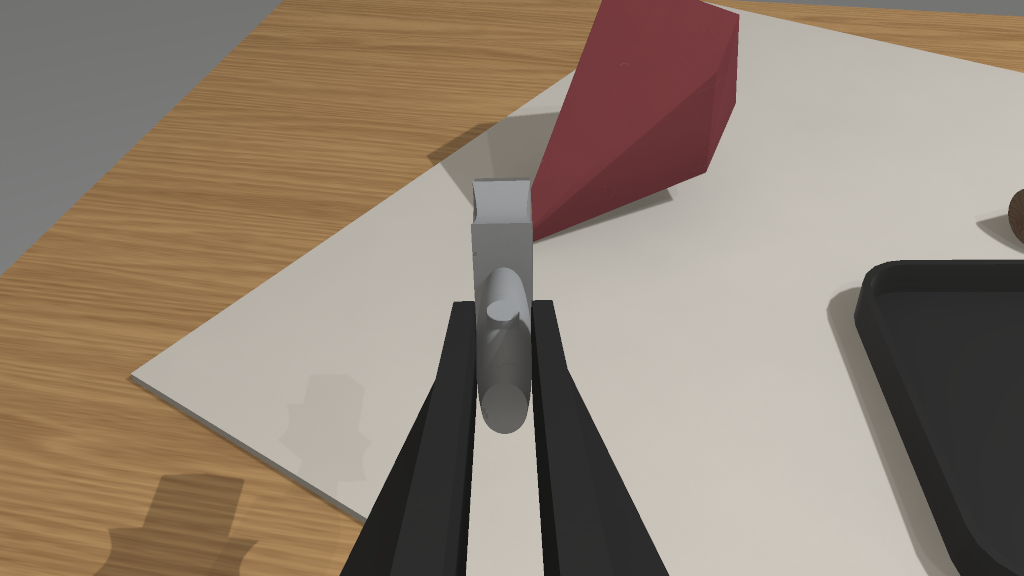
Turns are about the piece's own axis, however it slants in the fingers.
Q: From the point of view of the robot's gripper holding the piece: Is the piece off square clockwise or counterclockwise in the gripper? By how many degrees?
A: counterclockwise, 1°
